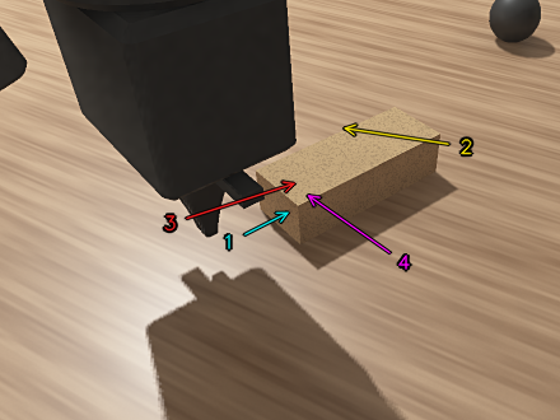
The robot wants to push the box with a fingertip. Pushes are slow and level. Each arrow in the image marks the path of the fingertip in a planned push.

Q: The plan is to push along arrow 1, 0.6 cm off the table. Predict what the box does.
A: It slides along with almost no turn.

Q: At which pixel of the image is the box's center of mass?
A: (351, 171)

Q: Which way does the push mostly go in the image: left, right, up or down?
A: right

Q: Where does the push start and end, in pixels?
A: From (244, 234) to (287, 212)
